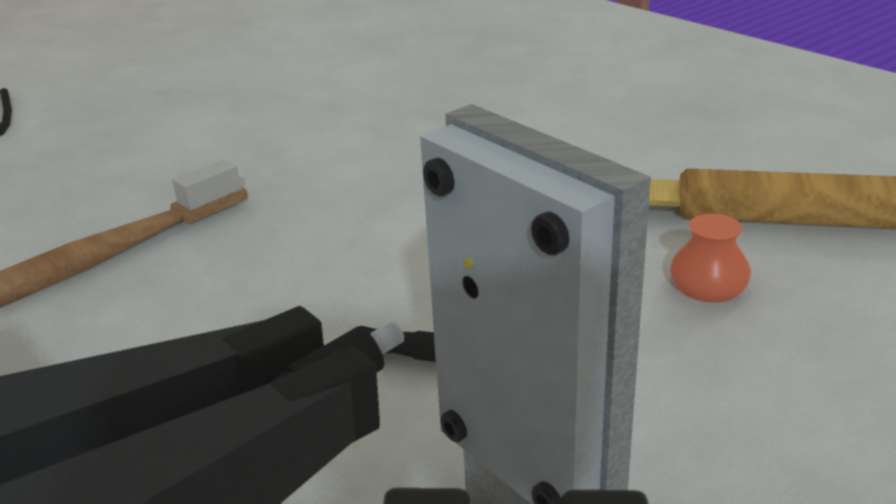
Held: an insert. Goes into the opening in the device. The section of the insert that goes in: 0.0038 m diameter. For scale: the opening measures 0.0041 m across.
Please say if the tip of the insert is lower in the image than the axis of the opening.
yes
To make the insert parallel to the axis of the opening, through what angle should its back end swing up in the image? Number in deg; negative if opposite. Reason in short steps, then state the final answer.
Leading end at (397, 331)
10 mm back along its center line: (346, 361)
If it were straight, that would be at (345, 357)
The difference has a component of 3.9 px down in the image
At about 6.46 px/mm, that's 3.9 / 6.46 = 0.6 mm
Its back end leans asin(0.6 / 10) = 3° that way, so its leading end points up in the image
So: +3
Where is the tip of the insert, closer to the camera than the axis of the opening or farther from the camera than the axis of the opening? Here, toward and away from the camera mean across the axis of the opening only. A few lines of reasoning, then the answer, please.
Leading end at (397, 331), opening at (470, 287)
Gap along the axis ≈ 18.1 mm
Pushed straight in, it lands at (481, 288)
Its miss has a component of 9.7 px closer to the camera
Scale that way ≈ 3.09 px/mm
Offset = 9.7 / 3.09 = 3.1 mm
So: closer
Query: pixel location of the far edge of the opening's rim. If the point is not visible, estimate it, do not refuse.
(464, 290)
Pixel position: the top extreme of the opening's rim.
(465, 276)
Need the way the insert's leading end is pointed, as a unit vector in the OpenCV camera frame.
[0.76, -0.43, 0.48]
